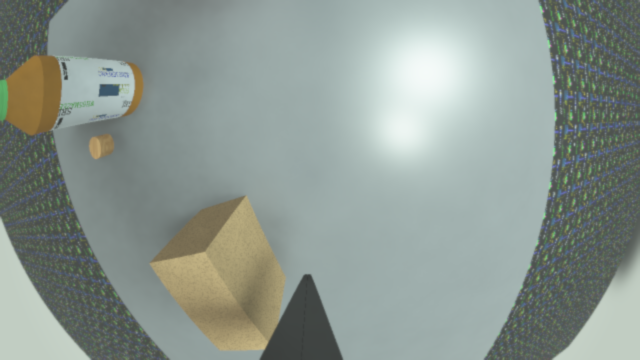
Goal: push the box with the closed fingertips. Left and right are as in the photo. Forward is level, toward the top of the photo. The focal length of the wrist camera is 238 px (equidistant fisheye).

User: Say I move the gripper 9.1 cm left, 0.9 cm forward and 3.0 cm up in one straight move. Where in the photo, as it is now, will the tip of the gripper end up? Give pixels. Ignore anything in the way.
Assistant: [178, 284]

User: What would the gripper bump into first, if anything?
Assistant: The box

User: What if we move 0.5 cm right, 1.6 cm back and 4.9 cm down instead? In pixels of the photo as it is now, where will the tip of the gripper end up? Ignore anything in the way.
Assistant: [315, 256]

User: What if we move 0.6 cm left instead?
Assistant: [299, 277]

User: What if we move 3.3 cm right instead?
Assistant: [352, 276]

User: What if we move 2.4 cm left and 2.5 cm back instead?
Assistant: [279, 298]
